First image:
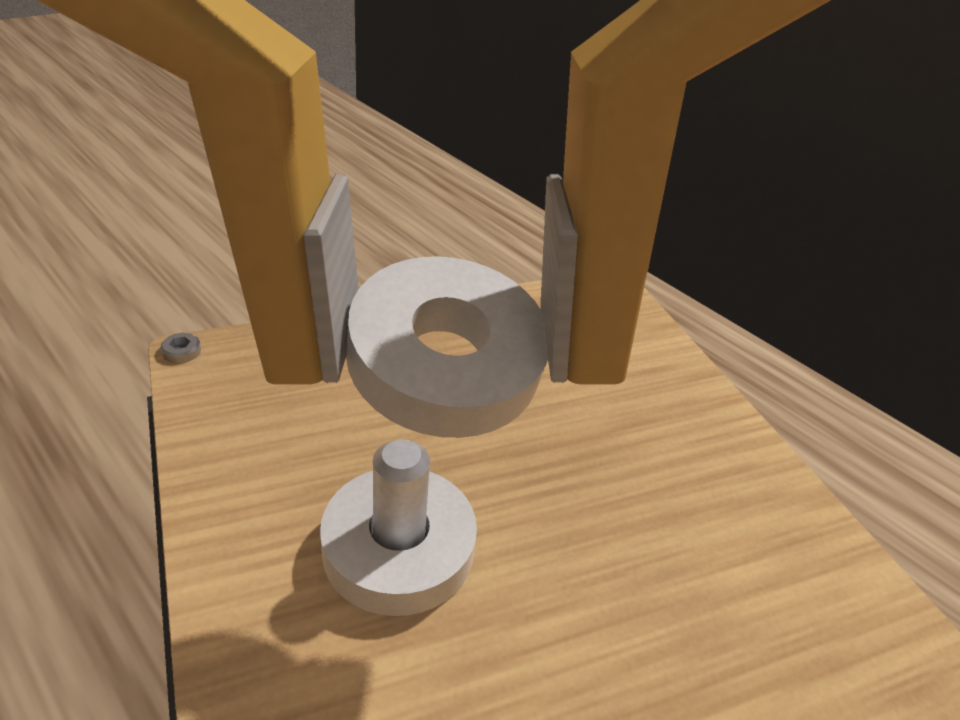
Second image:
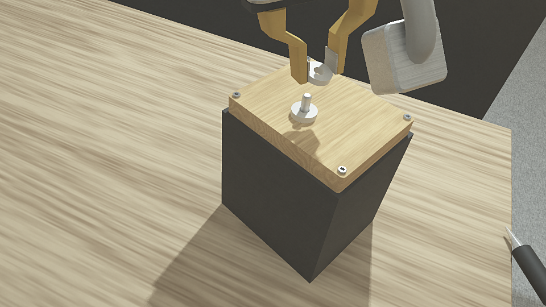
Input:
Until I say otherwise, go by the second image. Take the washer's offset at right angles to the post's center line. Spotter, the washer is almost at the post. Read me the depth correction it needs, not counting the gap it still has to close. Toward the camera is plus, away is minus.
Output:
+2 mm
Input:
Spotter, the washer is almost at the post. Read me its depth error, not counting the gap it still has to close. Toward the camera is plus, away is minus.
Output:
-2 mm
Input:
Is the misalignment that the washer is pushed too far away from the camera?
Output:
Yes
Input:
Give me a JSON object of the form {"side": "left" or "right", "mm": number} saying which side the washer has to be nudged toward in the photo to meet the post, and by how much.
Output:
{"side": "left", "mm": 4}
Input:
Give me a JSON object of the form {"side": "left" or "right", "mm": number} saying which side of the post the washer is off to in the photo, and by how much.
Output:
{"side": "right", "mm": 4}
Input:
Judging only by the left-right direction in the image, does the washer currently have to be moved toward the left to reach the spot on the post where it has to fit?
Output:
Yes
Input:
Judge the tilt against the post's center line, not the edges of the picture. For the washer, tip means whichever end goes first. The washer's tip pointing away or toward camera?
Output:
away
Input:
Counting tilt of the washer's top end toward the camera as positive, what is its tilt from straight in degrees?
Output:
4°
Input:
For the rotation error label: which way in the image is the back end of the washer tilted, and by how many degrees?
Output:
Right, 9°
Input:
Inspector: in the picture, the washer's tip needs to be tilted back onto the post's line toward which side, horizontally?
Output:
Right
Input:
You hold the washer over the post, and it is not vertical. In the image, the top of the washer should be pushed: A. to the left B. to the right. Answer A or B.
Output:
A
